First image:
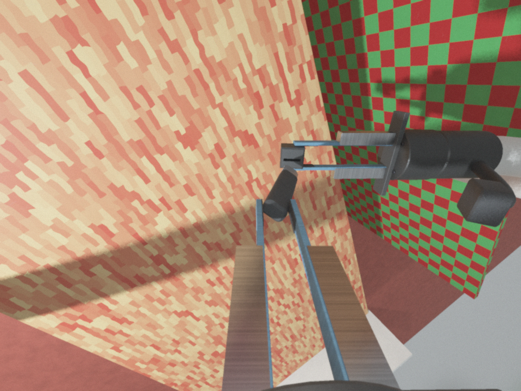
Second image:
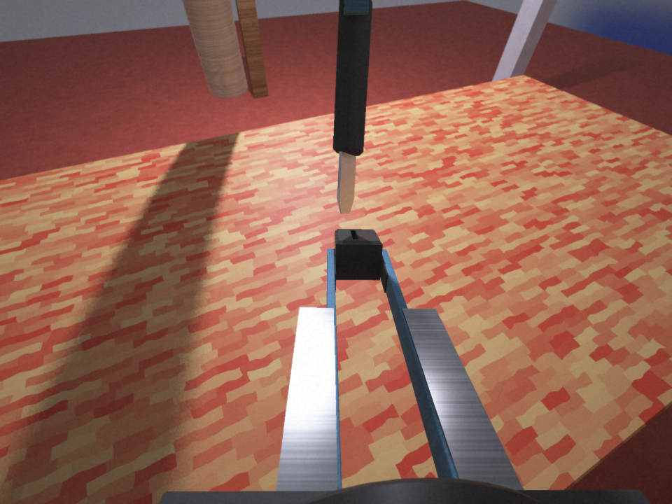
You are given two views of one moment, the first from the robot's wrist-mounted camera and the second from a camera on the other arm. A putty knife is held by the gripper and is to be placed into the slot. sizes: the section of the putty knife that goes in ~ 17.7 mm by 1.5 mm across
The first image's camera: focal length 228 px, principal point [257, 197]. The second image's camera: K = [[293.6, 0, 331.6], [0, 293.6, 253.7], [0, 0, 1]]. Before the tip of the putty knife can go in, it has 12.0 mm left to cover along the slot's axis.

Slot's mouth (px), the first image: [292, 160]
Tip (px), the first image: [292, 168]
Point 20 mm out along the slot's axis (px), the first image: [292, 165]
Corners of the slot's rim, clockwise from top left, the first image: [283, 158], [300, 159], [300, 161], [283, 160]
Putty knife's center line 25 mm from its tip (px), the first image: [289, 175]
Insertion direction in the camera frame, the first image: [0.09, -0.44, 0.89]
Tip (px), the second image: [345, 213]
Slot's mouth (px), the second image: [354, 234]
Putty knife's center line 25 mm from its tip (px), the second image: [347, 167]
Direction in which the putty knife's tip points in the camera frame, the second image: [-0.04, 0.98, 0.18]
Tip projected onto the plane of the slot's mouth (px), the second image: [344, 234]
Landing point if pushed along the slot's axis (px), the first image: [291, 164]
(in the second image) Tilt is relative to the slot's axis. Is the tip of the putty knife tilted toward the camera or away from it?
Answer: toward
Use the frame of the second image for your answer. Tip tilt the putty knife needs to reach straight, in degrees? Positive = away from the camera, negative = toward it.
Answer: +10°
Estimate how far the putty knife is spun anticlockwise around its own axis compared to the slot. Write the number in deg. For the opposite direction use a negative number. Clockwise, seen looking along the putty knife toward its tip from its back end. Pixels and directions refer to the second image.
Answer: -31
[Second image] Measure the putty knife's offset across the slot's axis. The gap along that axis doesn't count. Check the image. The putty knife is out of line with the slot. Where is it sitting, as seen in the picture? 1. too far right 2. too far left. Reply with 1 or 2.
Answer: 2
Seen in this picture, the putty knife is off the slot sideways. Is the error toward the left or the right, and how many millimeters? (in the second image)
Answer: Toward the left, 5.5 mm
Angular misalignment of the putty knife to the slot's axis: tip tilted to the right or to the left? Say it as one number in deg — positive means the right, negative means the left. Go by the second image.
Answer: -1
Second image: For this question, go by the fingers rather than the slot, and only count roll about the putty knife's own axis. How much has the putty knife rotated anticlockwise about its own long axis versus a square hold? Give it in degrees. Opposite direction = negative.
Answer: -31
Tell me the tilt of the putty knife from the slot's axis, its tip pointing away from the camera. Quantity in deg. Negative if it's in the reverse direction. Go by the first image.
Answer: 4
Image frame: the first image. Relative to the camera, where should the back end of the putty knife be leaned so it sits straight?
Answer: Away from the camera
